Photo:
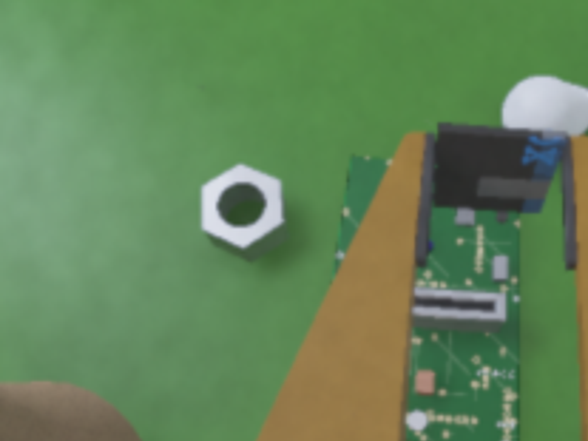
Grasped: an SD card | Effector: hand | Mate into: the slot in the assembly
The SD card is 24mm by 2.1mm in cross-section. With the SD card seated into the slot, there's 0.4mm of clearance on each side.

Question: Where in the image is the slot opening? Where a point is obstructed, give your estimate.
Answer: (453, 303)
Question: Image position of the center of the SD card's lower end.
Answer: (487, 207)
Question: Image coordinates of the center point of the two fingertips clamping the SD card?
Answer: (498, 138)
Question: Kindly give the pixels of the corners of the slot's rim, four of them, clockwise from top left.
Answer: (410, 295), (496, 301), (496, 310), (409, 304)
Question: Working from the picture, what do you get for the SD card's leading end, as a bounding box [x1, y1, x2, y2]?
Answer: [433, 199, 540, 214]
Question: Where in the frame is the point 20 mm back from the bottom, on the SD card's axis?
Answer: (496, 163)
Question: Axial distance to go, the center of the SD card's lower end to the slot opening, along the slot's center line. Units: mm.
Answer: Hard to tell from this far: roughly 45 to 66 mm. A closer look would help.
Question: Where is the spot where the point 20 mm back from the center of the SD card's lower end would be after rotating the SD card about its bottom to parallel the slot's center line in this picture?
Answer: (497, 163)
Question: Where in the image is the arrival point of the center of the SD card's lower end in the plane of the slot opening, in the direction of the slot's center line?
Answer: (467, 285)
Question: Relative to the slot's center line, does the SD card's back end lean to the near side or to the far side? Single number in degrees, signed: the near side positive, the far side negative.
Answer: 0
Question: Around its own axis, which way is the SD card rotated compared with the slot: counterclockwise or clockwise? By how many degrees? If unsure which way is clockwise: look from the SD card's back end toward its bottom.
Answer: 0°
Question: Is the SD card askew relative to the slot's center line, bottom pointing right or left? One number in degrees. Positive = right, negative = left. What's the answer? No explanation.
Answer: +1
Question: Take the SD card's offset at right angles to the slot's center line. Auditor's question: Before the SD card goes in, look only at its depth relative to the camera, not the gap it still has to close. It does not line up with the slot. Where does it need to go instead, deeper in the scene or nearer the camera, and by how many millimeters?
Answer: Nearer the camera, 7 mm
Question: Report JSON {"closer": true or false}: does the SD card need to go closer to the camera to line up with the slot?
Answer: {"closer": true}
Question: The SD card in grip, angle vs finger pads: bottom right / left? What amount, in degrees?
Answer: 5° left
